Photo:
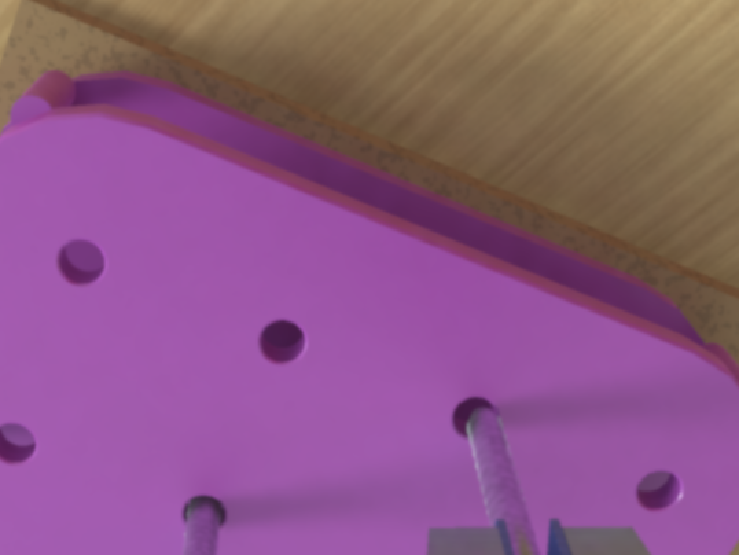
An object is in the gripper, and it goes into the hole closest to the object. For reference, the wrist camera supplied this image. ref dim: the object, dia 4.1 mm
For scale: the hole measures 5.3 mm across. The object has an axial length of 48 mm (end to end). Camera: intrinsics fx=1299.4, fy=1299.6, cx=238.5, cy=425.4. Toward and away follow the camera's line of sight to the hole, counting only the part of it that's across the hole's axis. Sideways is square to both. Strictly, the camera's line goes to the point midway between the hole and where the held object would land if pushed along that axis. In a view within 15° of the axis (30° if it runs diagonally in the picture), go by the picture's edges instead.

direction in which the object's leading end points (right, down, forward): [0.05, -0.45, 0.89]
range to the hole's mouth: 15.8 cm
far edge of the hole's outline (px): (481, 437)
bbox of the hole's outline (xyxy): [453, 398, 497, 438]
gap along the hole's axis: 0 mm
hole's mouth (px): (475, 418)
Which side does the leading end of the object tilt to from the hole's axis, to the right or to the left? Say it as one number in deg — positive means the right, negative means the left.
1.7
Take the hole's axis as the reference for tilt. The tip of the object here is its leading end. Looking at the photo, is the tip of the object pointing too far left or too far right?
It's pointing too far right.
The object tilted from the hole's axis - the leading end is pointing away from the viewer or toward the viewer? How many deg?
toward, 1.3°
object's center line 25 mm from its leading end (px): (511, 525)
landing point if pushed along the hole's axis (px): (482, 416)
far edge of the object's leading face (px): (485, 427)
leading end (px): (482, 417)
